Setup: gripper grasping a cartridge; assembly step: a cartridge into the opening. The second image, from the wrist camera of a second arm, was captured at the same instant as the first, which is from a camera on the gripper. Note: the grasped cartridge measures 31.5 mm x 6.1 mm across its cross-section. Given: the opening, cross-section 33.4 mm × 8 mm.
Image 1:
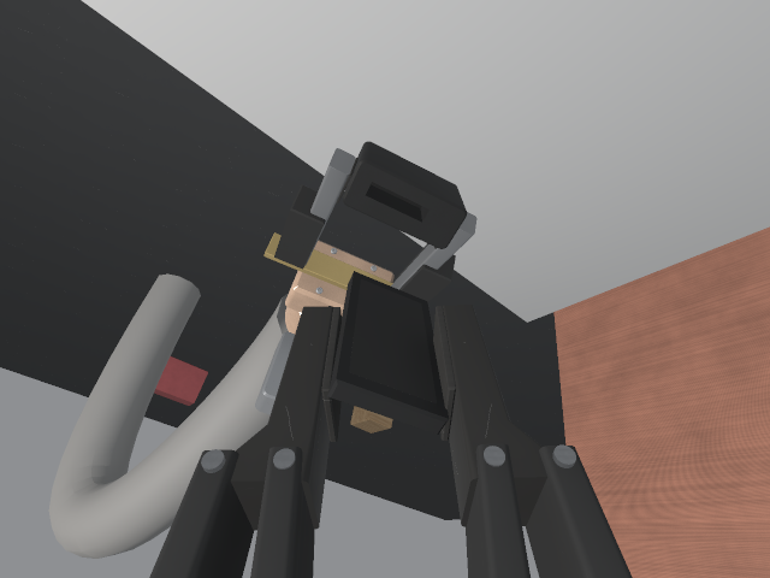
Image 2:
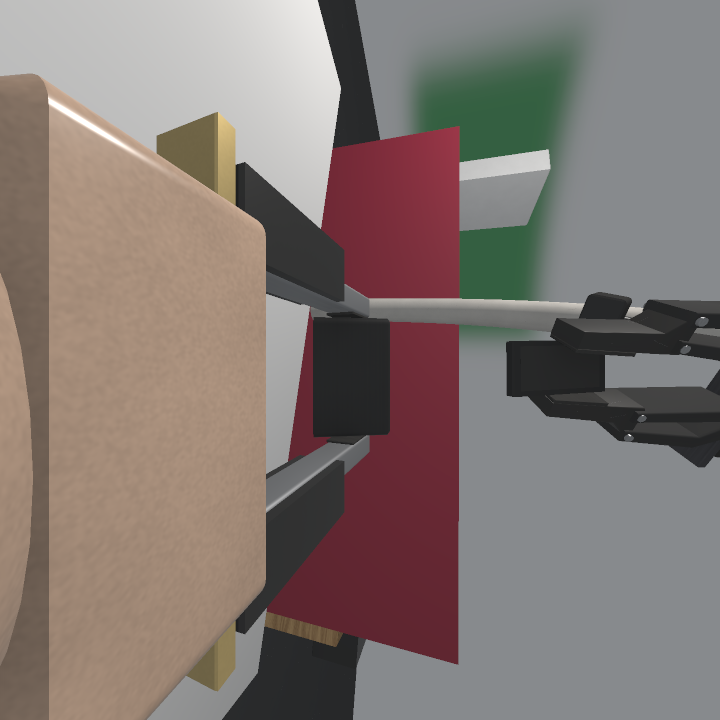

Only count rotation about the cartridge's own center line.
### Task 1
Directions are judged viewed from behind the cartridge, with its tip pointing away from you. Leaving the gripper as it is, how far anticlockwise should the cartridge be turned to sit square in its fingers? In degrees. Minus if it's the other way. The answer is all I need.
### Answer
25
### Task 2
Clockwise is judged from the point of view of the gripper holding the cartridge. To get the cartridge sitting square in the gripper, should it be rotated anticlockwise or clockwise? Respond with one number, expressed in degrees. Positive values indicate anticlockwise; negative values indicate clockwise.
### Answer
25
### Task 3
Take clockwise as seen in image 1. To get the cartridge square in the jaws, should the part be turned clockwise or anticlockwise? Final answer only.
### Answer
anticlockwise
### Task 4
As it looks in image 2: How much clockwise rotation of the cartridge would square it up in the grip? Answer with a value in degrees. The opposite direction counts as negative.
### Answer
25
